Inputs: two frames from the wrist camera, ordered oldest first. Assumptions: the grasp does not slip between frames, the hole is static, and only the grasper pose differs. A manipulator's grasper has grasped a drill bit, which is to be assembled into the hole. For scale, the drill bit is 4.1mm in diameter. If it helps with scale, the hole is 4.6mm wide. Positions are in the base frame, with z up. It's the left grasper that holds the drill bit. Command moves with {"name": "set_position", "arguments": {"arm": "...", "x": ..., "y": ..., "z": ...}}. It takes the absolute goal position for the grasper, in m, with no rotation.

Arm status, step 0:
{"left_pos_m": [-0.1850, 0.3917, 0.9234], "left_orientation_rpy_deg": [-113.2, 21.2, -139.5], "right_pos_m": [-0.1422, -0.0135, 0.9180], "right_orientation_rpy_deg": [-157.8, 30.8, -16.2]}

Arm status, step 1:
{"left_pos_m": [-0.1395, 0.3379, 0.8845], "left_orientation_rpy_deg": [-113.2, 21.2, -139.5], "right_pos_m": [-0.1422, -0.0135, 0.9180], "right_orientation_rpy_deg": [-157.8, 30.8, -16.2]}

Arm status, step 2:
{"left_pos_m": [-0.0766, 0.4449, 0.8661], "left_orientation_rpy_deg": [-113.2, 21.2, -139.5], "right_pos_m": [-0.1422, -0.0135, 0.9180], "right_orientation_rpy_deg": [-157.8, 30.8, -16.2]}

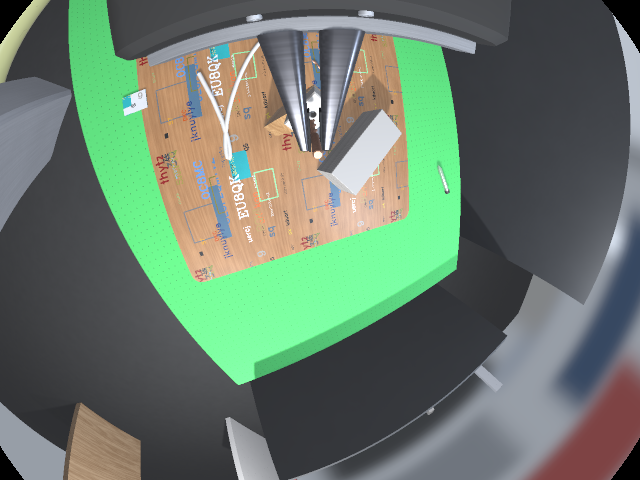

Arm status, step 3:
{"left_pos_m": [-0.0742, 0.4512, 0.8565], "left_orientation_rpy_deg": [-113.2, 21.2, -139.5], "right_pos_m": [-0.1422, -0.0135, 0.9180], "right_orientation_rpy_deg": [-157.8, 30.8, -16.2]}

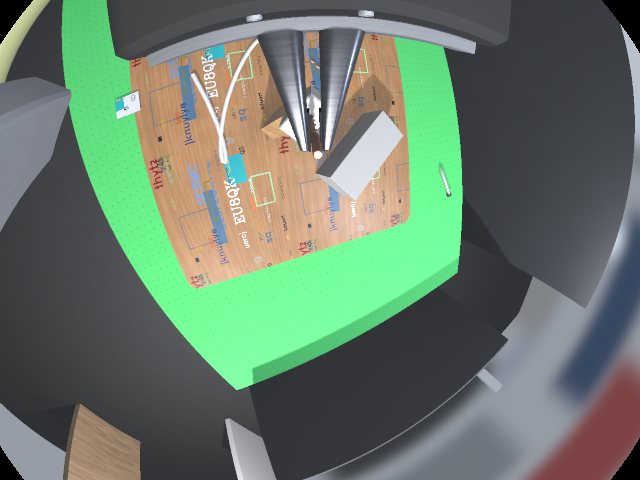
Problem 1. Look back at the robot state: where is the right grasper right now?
[-0.1422, -0.0135, 0.9180]
